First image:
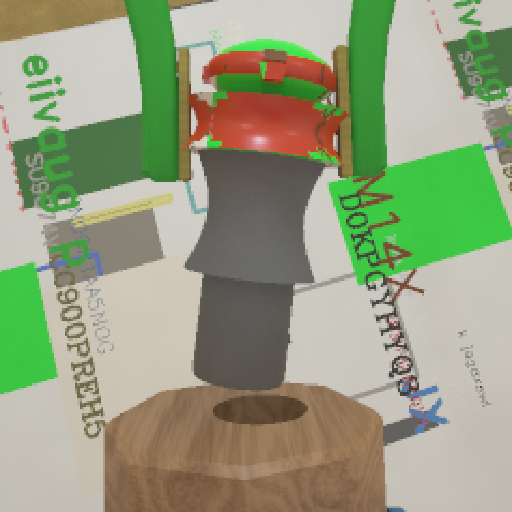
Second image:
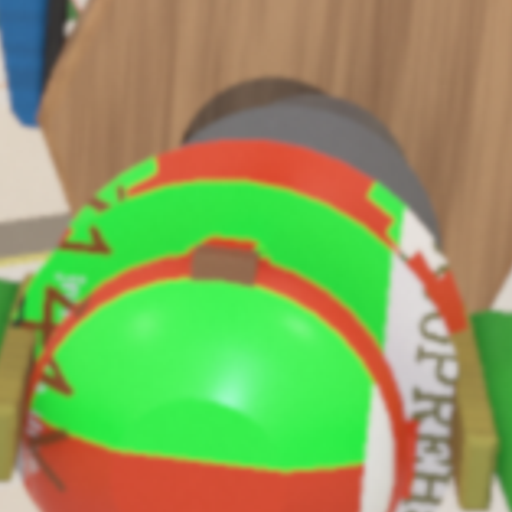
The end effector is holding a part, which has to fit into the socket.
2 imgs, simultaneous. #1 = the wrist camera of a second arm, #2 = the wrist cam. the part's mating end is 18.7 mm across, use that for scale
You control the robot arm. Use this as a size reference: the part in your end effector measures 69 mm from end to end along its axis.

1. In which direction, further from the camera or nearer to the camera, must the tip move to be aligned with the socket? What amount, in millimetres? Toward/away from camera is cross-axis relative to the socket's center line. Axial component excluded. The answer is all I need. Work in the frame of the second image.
Further, 0.2 mm
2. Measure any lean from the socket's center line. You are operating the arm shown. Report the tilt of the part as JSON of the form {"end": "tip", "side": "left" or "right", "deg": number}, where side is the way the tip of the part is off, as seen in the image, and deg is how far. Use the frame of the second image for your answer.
{"end": "tip", "side": "right", "deg": 8}
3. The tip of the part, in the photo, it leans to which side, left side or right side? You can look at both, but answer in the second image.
right
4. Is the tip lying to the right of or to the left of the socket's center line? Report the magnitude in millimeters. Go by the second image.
Right, 4.4 mm
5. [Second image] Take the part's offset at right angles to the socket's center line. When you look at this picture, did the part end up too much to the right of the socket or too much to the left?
right
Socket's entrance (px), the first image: [260, 408]
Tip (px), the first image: [238, 377]
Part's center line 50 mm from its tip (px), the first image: [264, 132]
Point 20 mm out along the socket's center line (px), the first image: [257, 306]
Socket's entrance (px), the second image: [272, 169]
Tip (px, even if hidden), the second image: [316, 184]
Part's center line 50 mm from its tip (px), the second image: [239, 378]
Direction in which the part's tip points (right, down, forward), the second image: [0.10, -0.19, 0.98]
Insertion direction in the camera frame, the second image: [-0.04, -0.19, 0.98]
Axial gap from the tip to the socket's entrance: 6.3 mm
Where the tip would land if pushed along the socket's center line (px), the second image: [315, 165]
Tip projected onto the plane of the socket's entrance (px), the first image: [238, 410]
